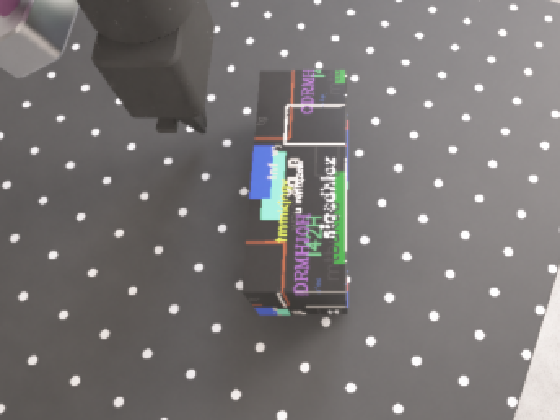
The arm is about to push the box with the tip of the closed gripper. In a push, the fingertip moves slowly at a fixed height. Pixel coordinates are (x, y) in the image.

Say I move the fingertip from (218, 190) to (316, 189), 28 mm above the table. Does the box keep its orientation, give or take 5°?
Yes
